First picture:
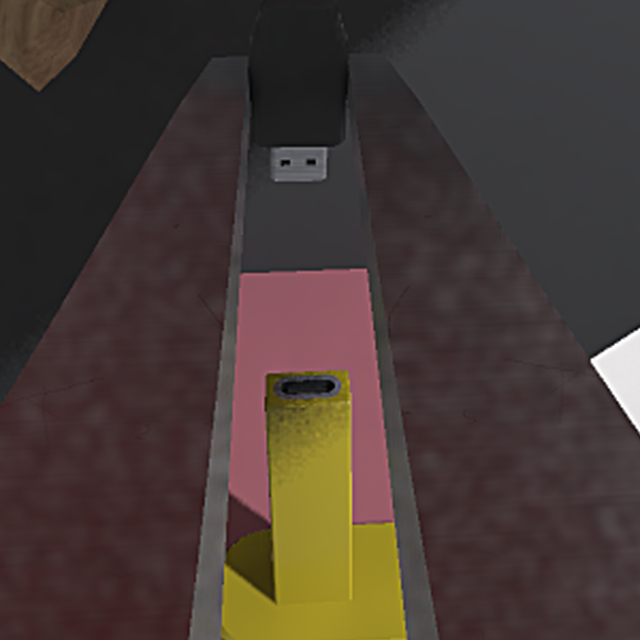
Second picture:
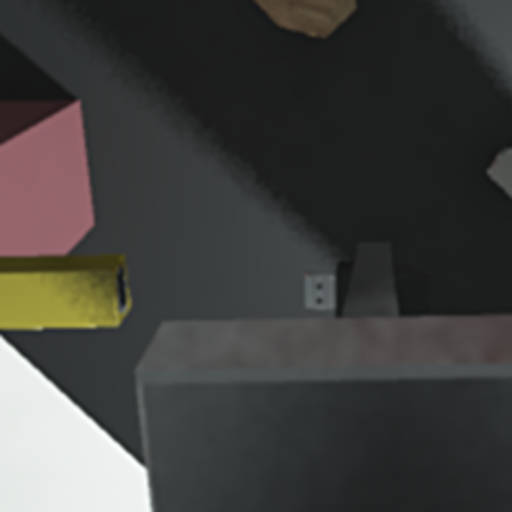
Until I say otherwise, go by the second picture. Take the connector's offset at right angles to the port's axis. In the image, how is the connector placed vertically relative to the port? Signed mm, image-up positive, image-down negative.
-1.0 mm
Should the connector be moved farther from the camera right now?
Yes
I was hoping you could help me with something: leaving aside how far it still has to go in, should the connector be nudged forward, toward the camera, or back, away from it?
back
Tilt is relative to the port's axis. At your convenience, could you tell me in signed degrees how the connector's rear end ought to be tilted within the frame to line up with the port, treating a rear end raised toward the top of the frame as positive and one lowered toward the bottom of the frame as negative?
+3.0°
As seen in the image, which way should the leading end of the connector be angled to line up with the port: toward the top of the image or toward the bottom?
bottom
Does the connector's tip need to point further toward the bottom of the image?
Yes
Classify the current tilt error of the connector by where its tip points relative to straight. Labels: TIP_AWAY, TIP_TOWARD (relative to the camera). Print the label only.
TIP_AWAY
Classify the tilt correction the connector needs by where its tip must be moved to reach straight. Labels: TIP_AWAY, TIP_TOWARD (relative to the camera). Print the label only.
TIP_TOWARD
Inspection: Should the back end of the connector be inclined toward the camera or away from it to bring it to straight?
The back end should be inclined 2.0° away from the camera.
